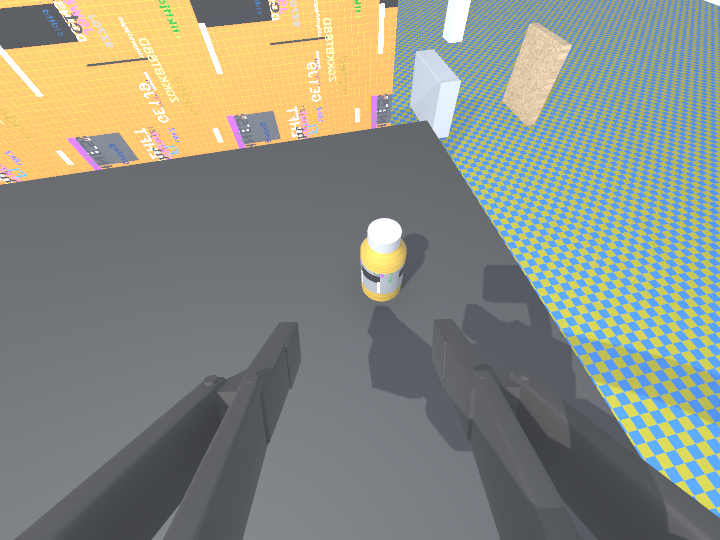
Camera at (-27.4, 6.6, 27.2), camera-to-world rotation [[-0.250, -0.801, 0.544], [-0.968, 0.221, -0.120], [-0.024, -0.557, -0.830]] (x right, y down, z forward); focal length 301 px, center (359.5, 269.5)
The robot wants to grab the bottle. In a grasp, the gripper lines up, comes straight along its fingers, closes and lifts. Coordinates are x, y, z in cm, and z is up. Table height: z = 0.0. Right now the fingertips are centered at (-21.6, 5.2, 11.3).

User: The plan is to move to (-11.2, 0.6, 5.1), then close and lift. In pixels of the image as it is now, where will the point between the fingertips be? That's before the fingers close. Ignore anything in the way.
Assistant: (384, 248)

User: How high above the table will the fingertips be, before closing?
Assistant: 5.1 cm

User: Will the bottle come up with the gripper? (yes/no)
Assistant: yes

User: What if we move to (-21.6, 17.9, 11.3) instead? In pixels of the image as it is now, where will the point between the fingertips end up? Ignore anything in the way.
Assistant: (119, 404)

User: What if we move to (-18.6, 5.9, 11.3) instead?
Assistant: (341, 297)

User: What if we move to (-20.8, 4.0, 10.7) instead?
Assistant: (381, 326)

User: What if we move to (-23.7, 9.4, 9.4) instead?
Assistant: (301, 408)

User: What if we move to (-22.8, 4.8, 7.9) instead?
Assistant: (377, 376)

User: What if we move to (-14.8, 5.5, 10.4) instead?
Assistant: (337, 256)

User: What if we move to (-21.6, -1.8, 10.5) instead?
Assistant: (478, 316)
